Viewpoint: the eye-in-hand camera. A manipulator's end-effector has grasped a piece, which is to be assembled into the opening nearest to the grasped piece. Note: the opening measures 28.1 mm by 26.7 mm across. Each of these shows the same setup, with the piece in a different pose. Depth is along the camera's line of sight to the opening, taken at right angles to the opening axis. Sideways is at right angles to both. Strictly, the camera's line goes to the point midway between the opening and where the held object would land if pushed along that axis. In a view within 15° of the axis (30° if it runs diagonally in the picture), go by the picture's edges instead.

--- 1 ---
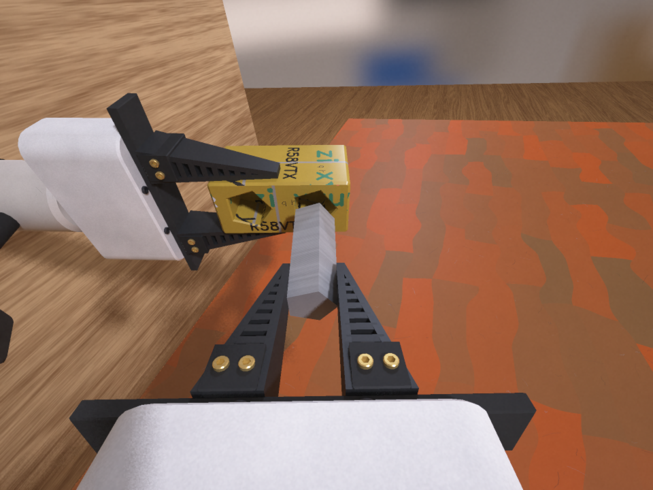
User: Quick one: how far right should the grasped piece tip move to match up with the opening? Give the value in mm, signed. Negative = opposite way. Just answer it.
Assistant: 0

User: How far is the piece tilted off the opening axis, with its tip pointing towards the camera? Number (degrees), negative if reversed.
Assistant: 0
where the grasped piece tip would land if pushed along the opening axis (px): [313, 209]
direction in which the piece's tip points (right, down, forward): [-0.01, -0.72, 0.70]

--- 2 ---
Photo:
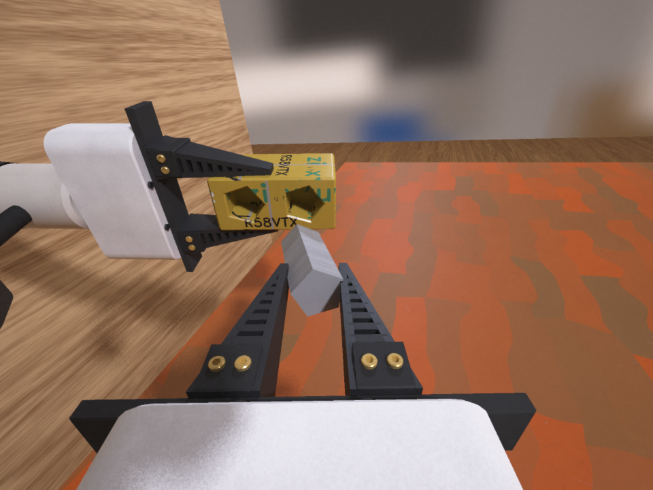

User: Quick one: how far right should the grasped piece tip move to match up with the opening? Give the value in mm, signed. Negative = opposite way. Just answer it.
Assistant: -1

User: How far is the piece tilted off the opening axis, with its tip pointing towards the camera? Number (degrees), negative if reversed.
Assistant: -15
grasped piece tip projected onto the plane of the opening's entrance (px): [303, 219]
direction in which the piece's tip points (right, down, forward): [-0.21, -0.38, 0.90]

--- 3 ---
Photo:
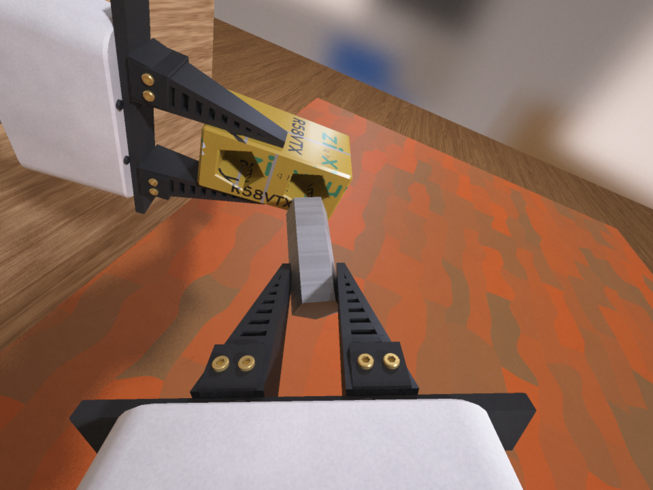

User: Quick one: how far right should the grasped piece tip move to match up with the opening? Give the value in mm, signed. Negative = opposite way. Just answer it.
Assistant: -1

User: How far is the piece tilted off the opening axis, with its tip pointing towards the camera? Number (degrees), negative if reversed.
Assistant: 7
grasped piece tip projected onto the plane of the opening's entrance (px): [307, 195]
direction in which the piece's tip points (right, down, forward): [-0.12, -0.83, 0.54]

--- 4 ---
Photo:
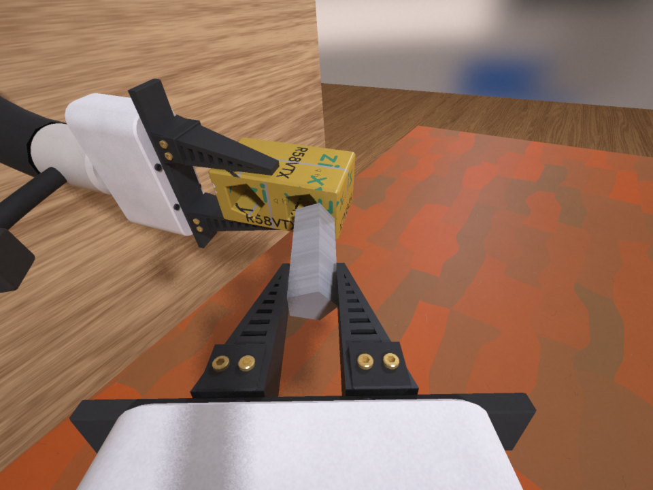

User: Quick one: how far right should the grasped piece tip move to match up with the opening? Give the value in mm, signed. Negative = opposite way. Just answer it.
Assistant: -8

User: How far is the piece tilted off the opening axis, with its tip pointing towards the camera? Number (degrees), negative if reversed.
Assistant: -6
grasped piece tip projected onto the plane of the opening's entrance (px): [315, 213]
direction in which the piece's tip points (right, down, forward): [-0.01, -0.72, 0.70]

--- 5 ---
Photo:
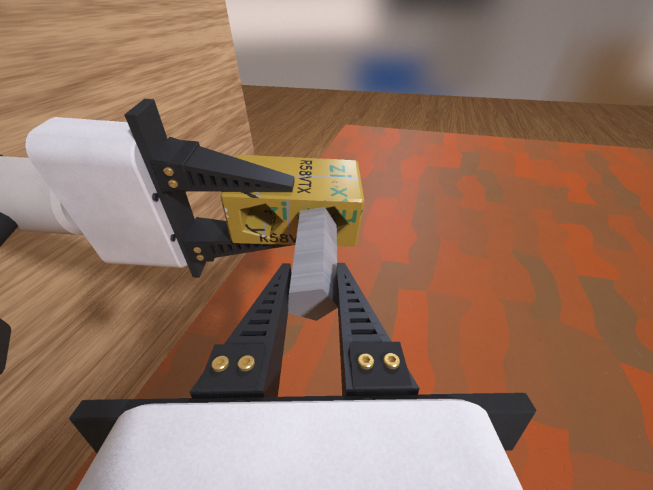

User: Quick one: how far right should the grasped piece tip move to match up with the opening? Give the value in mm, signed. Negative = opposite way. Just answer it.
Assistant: 6

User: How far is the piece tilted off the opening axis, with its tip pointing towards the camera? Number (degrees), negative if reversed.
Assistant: -4
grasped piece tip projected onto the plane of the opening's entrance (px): [316, 219]
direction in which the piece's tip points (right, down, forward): [0.01, -0.67, 0.75]

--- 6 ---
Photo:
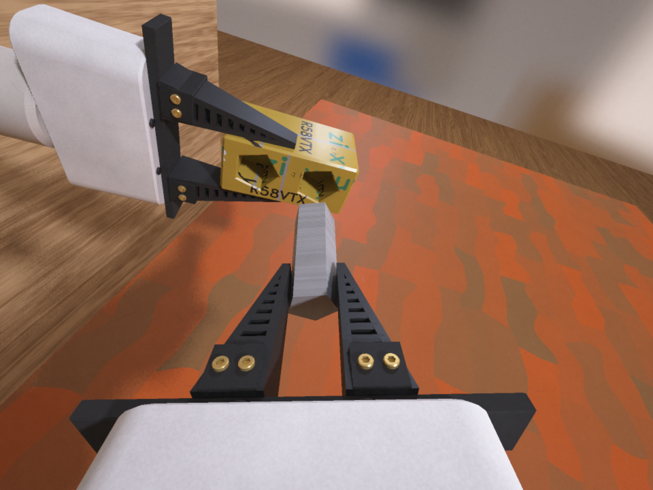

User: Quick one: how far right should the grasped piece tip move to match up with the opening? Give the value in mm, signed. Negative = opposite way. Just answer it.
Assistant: 2

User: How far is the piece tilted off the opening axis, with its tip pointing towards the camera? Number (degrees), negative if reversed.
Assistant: -1
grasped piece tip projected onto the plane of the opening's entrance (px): [314, 186]
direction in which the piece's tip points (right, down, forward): [-0.02, -0.75, 0.66]

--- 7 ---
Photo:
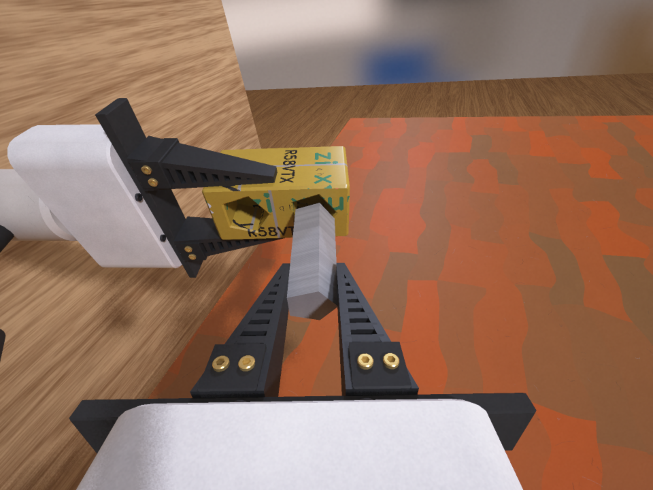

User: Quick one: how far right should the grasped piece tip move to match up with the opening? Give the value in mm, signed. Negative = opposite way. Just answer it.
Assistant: -1

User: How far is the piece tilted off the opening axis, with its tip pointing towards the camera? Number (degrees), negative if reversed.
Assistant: 0
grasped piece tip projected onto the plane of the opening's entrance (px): [313, 216]
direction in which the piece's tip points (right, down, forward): [-0.01, -0.72, 0.70]

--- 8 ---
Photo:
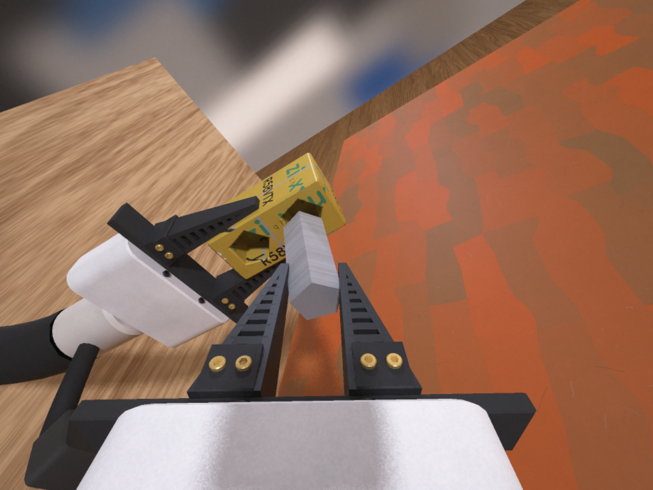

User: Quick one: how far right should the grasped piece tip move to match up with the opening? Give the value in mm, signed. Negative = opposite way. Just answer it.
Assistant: 1

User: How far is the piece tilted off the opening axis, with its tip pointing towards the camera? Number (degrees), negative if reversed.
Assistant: 0
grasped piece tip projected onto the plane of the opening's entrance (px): [302, 219]
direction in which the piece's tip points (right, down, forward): [-0.17, -0.59, 0.79]
